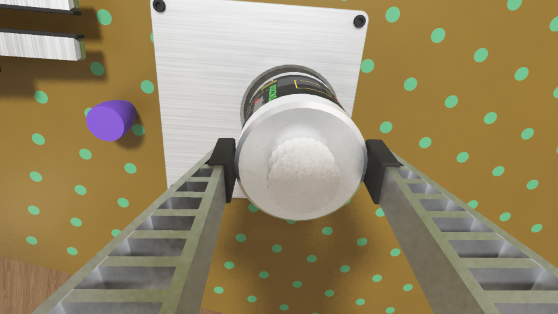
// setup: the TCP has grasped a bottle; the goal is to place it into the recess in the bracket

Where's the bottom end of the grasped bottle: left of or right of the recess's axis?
Right
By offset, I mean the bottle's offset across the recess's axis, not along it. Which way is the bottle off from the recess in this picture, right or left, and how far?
Right, 2 mm
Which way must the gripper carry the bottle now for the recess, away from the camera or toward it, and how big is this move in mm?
Away from the camera, 1 mm.
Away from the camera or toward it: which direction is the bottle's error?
Toward the camera.
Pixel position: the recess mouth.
(289, 115)
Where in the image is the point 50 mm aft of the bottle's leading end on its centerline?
(298, 150)
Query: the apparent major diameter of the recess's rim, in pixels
93 px
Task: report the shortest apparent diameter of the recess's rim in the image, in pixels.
89 px
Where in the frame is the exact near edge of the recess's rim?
(282, 68)
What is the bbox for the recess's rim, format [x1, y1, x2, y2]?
[243, 68, 336, 157]
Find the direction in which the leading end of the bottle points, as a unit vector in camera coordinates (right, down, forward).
[-0.01, -0.42, 0.91]
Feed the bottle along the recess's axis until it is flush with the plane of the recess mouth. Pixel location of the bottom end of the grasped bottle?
(291, 113)
